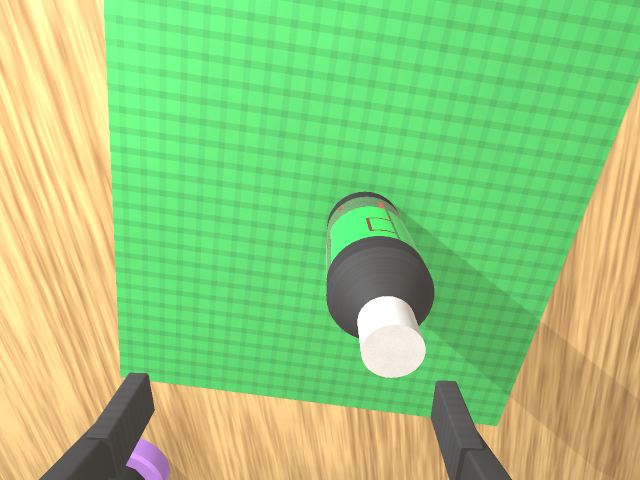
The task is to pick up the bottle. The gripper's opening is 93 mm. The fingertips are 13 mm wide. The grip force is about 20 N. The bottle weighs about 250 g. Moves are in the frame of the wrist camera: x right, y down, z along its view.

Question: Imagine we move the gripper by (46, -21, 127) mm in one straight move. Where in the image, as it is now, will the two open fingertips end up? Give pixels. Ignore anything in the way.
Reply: (305, 285) and (449, 288)

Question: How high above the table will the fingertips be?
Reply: 74 mm

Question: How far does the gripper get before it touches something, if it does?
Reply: All the way
